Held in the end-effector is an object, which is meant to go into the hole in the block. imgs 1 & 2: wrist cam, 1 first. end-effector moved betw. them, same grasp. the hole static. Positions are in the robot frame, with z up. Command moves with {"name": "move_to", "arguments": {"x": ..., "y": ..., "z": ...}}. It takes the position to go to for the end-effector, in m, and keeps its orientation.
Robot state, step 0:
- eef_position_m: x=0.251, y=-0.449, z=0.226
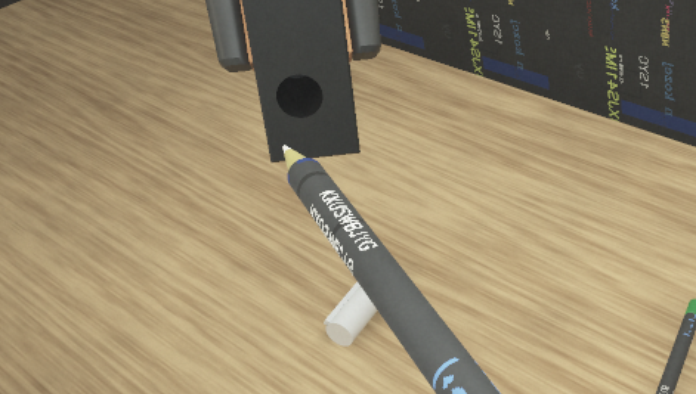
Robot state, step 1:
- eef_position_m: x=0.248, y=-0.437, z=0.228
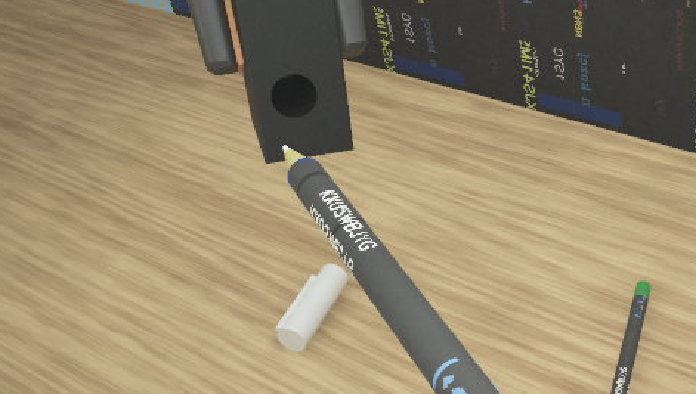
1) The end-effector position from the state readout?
x=0.248, y=-0.437, z=0.228

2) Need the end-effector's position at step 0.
x=0.251, y=-0.449, z=0.226
